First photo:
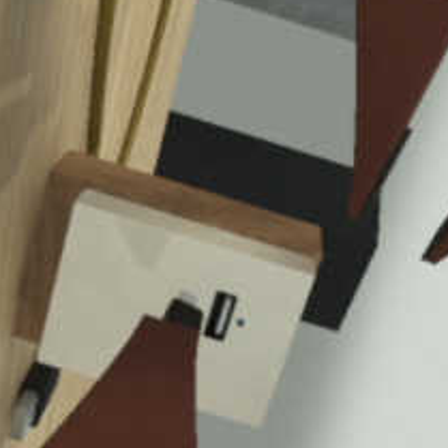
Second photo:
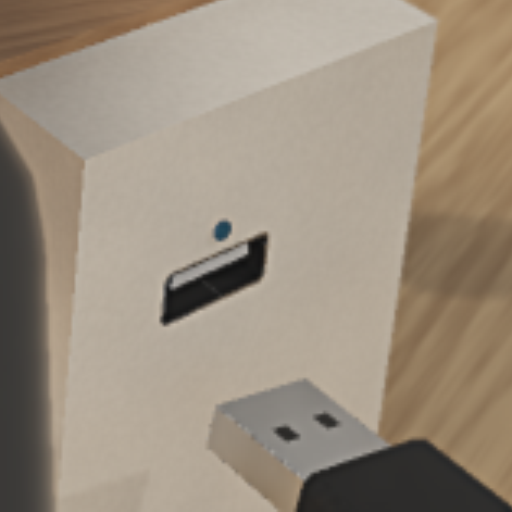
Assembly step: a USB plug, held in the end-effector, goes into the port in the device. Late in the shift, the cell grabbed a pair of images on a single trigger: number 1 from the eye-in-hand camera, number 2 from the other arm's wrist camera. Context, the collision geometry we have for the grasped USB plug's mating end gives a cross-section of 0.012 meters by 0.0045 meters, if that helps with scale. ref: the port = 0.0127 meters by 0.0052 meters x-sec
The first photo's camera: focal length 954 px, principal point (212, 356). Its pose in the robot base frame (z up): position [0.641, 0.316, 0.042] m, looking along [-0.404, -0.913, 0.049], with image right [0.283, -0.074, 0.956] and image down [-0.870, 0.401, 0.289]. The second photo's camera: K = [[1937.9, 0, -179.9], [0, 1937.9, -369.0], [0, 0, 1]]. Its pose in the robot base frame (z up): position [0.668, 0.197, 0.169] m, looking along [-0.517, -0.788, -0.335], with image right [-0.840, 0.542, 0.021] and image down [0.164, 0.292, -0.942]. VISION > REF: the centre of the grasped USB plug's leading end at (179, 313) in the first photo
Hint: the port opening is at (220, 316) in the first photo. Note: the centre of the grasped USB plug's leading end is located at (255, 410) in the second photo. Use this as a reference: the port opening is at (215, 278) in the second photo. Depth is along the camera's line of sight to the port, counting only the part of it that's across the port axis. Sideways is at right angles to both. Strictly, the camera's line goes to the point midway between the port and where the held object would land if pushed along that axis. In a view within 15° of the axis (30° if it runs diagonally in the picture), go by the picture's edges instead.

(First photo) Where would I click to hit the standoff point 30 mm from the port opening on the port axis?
(211, 364)
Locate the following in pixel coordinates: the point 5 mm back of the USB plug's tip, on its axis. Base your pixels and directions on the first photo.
(177, 321)
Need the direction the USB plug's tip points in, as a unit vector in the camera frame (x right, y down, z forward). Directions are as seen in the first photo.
[0.06, -0.40, 0.91]
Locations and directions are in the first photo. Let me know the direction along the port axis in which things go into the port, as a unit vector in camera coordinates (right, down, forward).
[0.07, -0.40, 0.91]
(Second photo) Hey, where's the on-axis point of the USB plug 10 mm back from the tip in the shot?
(337, 478)
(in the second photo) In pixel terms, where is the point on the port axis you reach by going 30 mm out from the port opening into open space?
(475, 483)
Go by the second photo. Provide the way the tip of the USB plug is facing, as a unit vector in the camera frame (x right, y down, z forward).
[-0.54, -0.28, 0.79]
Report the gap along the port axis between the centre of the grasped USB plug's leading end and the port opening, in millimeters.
7
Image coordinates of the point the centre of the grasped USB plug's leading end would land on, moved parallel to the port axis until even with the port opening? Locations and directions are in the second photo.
(204, 367)
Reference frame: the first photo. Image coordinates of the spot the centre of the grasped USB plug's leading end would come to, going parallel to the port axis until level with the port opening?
(182, 303)
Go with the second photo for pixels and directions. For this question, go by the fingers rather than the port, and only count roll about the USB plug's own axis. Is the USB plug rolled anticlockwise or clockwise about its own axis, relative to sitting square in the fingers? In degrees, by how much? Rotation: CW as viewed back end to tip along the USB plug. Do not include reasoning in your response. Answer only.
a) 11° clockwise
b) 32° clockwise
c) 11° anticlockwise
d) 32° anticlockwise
a
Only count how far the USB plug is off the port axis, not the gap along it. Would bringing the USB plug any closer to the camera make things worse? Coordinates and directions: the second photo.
No
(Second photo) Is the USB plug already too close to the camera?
No
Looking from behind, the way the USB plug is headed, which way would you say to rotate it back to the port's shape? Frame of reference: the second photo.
Counterclockwise.
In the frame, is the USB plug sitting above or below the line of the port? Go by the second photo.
Below
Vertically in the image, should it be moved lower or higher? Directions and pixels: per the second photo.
Higher
